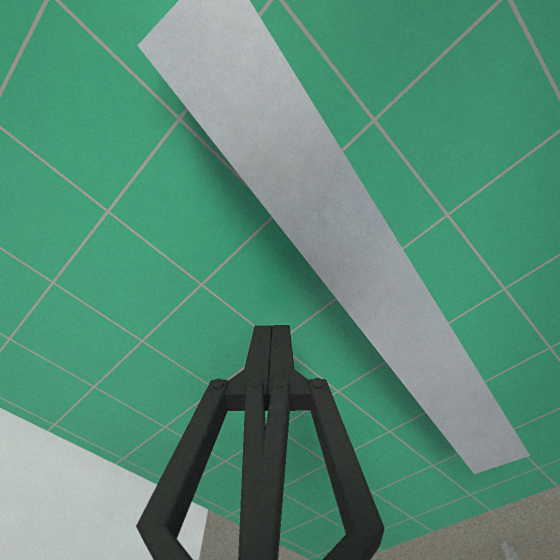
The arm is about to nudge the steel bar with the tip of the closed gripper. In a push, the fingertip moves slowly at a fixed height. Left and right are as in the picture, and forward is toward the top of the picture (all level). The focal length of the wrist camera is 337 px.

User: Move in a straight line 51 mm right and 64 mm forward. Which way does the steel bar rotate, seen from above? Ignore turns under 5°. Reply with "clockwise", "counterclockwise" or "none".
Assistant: clockwise
